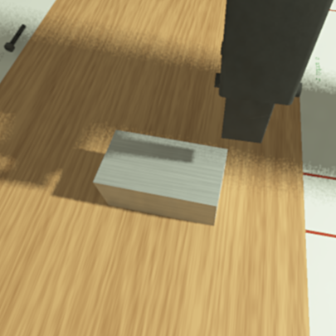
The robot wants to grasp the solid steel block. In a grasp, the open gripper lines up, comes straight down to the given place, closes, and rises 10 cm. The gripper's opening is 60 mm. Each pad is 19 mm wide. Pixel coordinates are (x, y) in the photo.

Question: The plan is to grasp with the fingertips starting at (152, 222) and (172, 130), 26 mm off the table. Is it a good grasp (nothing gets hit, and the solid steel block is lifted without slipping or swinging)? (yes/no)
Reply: yes
